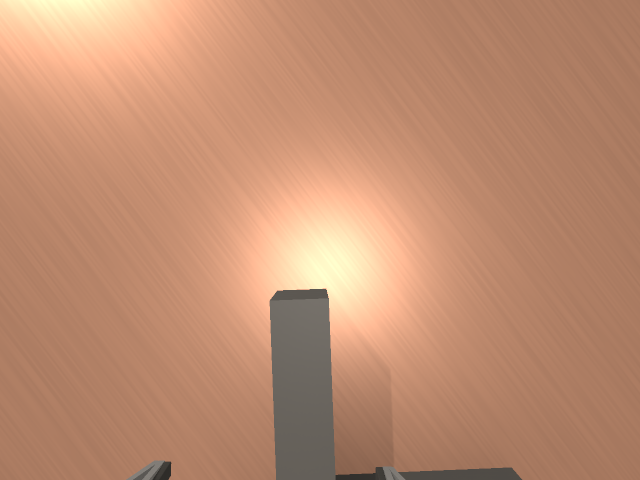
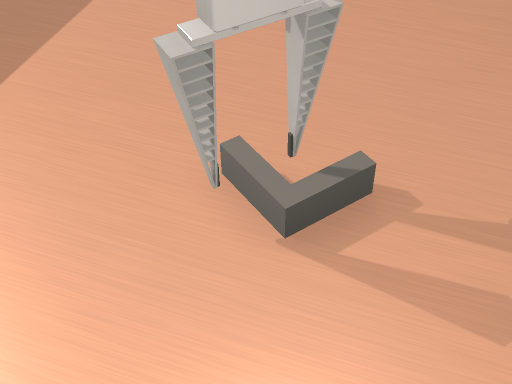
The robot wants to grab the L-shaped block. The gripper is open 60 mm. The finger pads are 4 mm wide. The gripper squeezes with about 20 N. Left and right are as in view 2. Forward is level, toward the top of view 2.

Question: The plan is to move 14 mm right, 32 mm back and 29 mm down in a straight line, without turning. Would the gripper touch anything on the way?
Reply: Yes
